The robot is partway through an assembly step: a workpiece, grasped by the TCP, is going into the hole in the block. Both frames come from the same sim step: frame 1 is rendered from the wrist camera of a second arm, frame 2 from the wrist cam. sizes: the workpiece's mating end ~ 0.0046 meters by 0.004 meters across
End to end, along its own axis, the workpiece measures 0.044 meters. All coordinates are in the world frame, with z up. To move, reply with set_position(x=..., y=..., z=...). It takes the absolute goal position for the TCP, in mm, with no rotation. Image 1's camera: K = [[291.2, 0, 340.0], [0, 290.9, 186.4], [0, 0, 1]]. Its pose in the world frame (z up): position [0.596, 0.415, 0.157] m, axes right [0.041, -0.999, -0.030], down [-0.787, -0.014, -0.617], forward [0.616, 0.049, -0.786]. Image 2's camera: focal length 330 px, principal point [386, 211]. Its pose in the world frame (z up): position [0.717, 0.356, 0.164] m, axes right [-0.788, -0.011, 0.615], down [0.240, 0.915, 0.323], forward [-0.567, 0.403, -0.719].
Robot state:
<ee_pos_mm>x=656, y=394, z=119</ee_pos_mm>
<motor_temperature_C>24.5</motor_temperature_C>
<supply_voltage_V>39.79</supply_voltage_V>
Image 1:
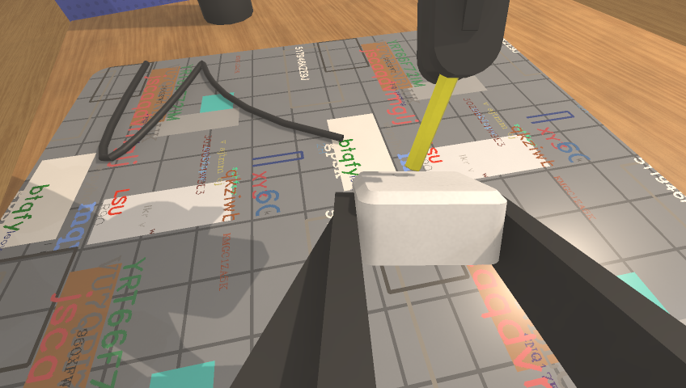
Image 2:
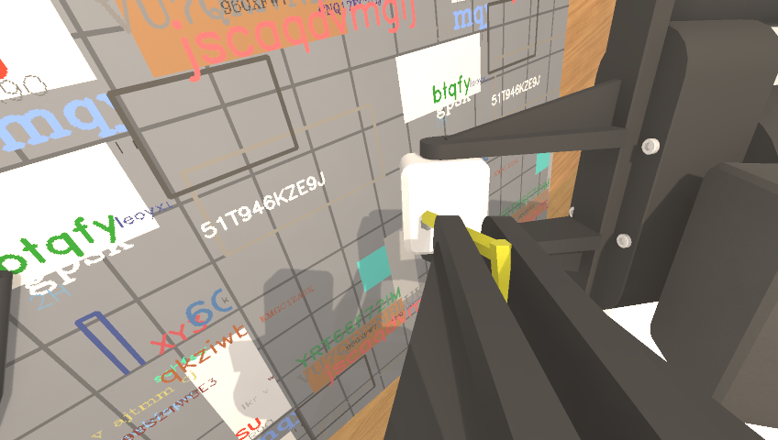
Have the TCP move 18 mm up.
set_position(x=656, y=394, z=137)
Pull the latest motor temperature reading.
24.5 C
